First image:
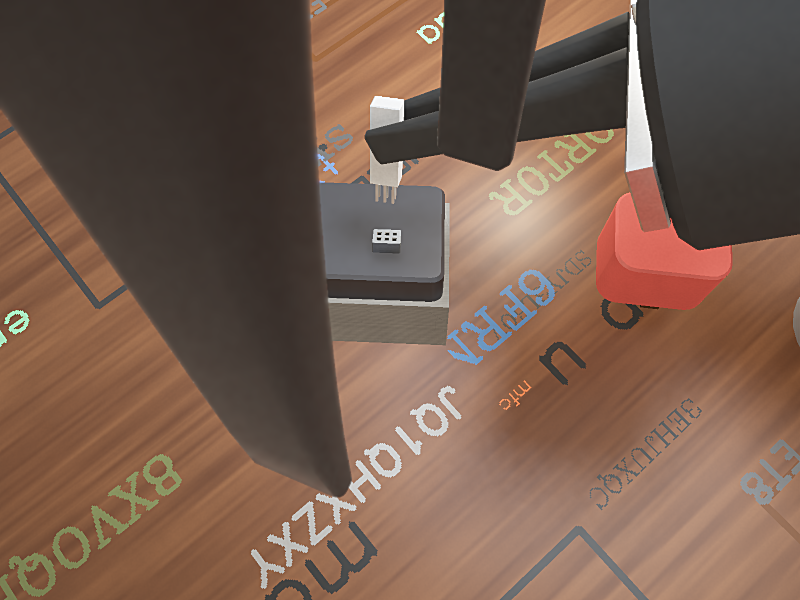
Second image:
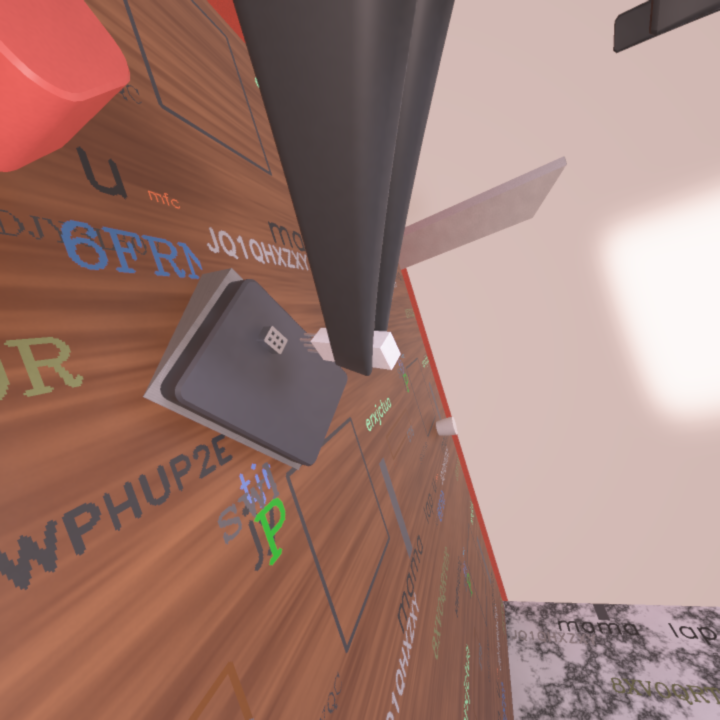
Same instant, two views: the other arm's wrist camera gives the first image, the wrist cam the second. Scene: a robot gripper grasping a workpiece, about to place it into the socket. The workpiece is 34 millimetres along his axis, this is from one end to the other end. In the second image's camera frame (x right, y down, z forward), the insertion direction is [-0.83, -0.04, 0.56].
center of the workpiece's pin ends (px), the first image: [385, 199]
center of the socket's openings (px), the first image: [386, 236]
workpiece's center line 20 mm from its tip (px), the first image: [386, 143]
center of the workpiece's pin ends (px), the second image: [306, 342]
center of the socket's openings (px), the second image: [276, 340]
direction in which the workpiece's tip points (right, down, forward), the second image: [-0.79, -0.11, 0.60]
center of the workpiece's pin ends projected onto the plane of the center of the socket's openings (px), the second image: [276, 342]
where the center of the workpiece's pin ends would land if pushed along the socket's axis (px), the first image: [386, 235]

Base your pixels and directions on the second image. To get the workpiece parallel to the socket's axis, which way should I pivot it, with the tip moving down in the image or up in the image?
down

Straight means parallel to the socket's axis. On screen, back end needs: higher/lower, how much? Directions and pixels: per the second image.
Higher, 4°

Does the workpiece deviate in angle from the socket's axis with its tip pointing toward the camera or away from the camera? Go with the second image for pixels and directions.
away

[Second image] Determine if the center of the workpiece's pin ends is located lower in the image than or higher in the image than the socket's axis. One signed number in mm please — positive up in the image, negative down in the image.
-1

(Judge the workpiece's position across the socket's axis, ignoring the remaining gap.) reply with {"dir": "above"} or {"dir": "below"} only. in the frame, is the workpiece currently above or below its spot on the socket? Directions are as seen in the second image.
{"dir": "below"}

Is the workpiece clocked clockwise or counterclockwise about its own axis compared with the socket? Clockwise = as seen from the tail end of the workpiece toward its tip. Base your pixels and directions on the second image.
clockwise

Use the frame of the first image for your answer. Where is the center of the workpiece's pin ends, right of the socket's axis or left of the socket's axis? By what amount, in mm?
0 mm
